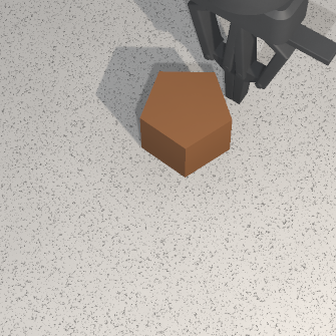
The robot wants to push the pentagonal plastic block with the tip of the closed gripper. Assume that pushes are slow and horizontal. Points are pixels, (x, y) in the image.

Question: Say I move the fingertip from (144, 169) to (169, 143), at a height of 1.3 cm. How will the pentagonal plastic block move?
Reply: It slides along with almost no turn.
